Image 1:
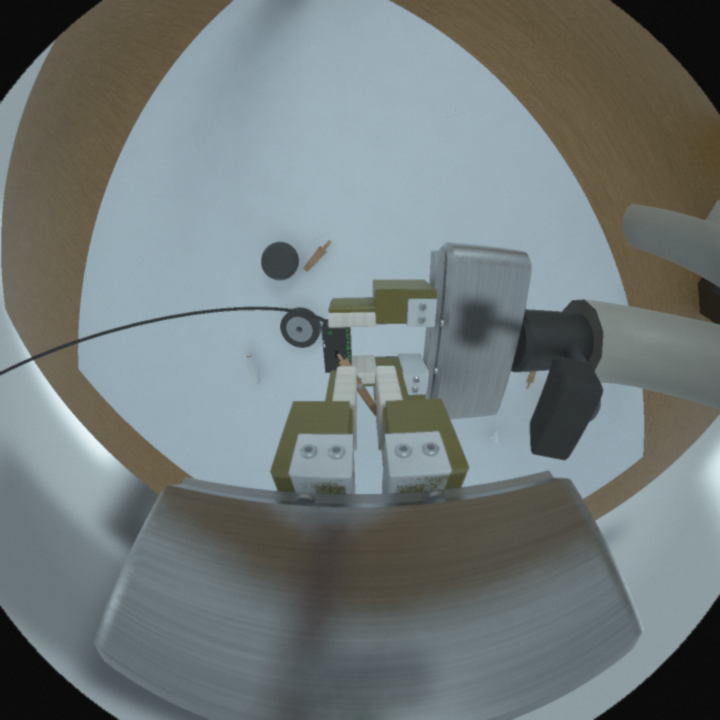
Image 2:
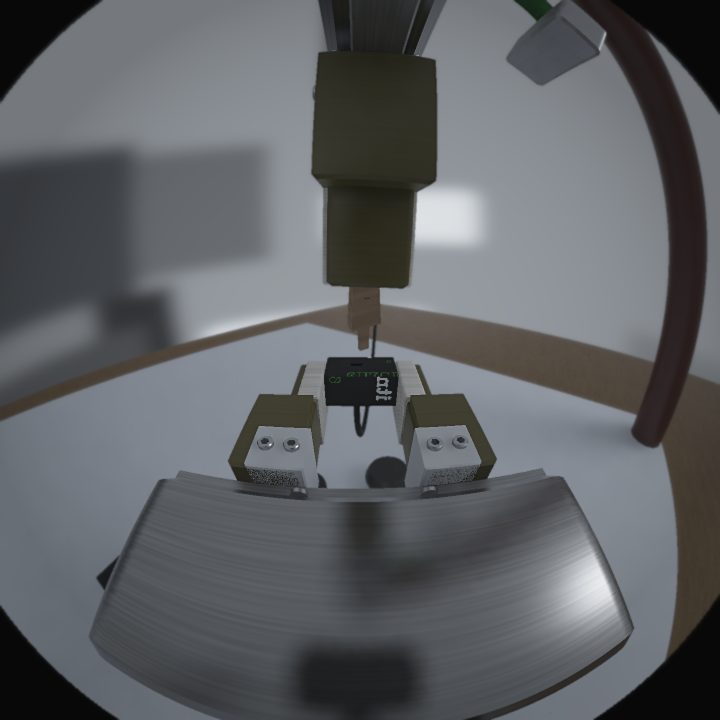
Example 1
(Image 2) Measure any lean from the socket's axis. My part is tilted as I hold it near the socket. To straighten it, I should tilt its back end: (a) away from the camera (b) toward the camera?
a
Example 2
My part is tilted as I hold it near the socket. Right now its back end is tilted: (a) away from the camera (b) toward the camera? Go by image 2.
b
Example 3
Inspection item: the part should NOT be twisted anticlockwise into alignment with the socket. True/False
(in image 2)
True
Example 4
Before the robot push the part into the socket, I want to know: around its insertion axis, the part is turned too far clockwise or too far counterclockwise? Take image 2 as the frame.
Too far counterclockwise
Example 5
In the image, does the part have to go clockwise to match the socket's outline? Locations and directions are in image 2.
Yes.
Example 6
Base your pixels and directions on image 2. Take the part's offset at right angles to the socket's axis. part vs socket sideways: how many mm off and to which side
3.1 mm, right
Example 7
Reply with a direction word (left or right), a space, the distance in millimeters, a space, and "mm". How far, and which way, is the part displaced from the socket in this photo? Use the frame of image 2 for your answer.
right 3.1 mm
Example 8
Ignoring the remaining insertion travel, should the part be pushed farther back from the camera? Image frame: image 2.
Yes.
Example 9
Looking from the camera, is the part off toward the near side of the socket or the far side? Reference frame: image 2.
Near side
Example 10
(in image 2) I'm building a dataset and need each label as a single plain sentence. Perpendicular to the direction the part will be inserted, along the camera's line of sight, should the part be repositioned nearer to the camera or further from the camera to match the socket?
It should be repositioned further from the camera.
